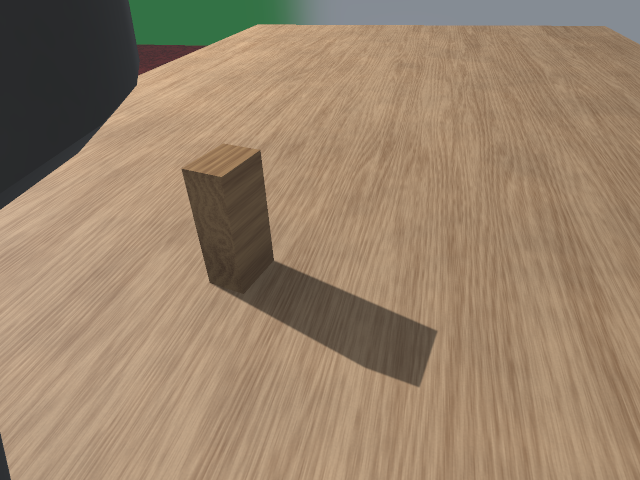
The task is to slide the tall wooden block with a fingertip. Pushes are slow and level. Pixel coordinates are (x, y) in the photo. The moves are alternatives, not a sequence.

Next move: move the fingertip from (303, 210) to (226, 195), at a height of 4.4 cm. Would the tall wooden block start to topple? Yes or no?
Yes

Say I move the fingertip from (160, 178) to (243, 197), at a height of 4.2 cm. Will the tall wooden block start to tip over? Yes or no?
Yes
